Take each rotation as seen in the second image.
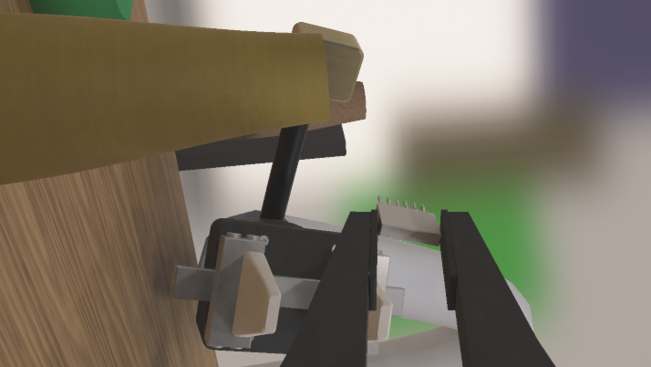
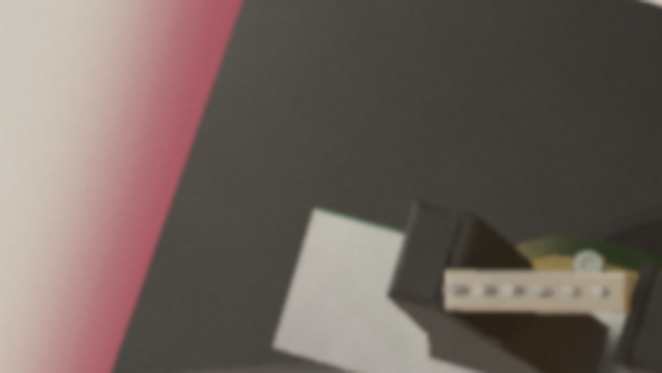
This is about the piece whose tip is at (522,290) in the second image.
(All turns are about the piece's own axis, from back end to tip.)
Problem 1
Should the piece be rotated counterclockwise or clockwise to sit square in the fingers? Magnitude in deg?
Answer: Clockwise, 15°
